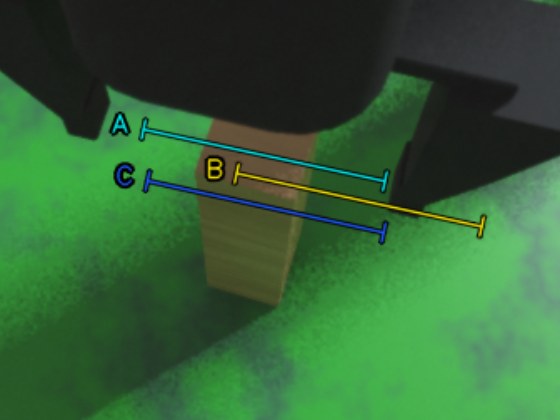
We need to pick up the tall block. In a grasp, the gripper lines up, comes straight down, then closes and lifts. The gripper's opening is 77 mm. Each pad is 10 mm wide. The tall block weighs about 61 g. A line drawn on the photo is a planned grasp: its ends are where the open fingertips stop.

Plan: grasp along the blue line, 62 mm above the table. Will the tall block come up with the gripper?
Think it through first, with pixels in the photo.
Open fingertips: (147, 180) and (383, 232)
Way in: clear.
The fingers overlap it by 59 mm from their tips.
Width at the pads: 27 mm
Once gripped, the pads press on it head-on.
Weight: about 61 g
Center of mass: (257, 205), 0 mm horizontally from the middle of where it's gripped
The pads can hold that.
Answer: Yes.
